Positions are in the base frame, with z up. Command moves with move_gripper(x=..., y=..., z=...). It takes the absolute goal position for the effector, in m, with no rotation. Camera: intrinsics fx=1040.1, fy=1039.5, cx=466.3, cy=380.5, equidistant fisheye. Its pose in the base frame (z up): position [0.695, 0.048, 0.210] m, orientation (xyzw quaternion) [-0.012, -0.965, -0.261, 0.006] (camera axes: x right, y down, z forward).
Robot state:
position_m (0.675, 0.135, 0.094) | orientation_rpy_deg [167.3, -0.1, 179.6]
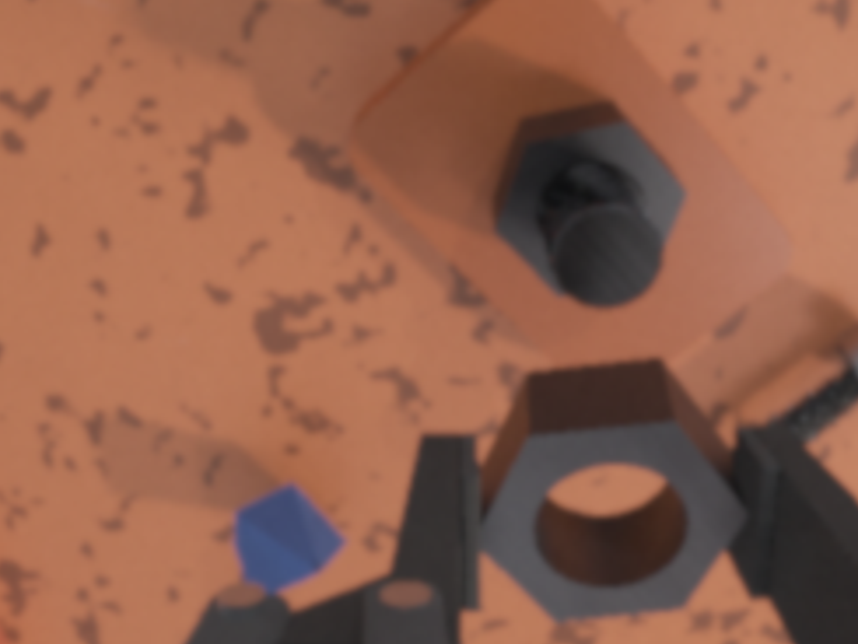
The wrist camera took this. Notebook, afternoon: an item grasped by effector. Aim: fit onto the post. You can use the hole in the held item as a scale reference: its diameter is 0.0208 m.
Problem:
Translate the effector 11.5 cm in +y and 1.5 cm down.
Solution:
move_gripper(x=0.675, y=0.250, z=0.079)
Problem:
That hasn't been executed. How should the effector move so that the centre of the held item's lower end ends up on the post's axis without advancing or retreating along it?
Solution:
move_gripper(x=0.670, y=0.119, z=0.094)
